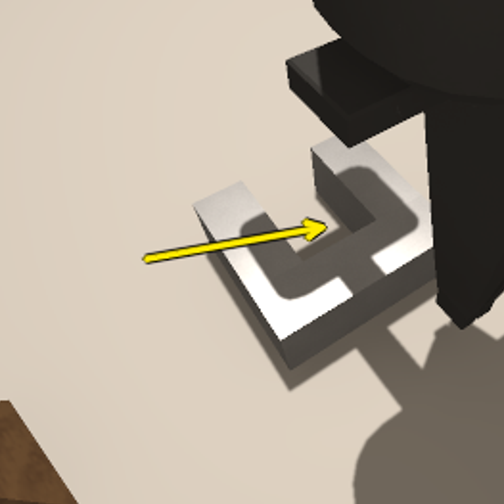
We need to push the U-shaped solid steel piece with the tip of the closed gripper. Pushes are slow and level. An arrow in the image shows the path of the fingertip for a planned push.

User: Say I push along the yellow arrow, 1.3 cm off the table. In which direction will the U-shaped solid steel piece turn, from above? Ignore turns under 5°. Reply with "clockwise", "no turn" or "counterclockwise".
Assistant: clockwise

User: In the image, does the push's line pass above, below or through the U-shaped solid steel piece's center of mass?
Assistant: Above it

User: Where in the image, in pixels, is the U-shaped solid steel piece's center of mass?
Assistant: [330, 245]

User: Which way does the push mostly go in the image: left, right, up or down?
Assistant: right
